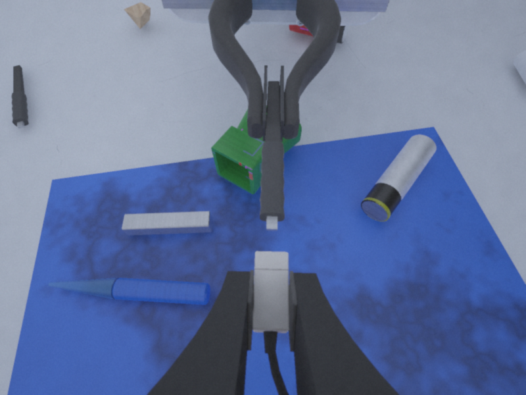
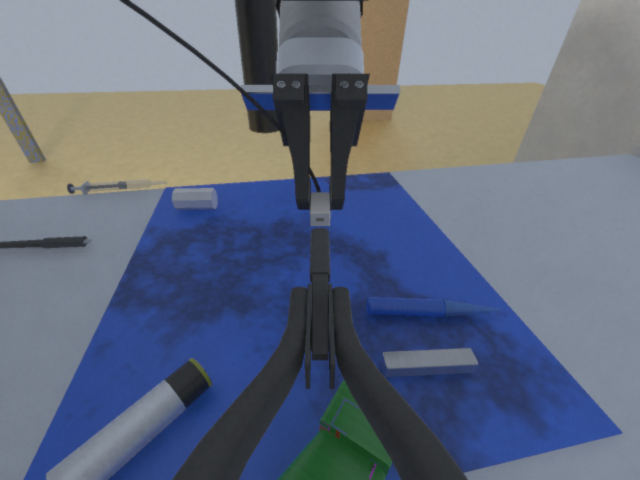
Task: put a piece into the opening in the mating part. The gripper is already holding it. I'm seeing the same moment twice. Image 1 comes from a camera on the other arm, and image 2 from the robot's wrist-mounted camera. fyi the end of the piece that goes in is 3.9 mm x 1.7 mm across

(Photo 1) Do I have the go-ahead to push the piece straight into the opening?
Yes. It's lined up and straight, so guide it straight in.

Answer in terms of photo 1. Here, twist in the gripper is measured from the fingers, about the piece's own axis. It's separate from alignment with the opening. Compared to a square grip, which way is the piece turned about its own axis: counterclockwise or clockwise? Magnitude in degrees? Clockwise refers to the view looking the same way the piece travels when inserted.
Unclear from this view: probably between 28 degrees clockwise and 10 degrees counterclockwise. A closer look or another angle would help.

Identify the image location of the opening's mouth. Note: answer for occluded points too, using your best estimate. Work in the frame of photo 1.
(271, 255)

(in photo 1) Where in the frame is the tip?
(271, 229)

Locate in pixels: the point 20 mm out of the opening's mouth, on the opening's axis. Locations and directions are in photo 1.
(272, 203)

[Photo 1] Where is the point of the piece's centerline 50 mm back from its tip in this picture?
(273, 122)

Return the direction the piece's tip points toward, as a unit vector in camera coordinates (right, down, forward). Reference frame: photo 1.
[-0.02, 0.88, -0.47]

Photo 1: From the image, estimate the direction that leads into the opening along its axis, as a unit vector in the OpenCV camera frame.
[-0.02, 0.88, -0.48]

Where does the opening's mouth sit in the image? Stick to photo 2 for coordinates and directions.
(320, 219)

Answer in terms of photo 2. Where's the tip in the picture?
(319, 229)

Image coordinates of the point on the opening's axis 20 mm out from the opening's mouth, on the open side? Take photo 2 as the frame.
(320, 241)

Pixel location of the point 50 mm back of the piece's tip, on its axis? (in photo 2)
(320, 301)

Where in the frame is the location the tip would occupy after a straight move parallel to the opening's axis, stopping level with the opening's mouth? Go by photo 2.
(319, 219)

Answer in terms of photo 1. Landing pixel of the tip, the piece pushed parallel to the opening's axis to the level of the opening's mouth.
(271, 255)
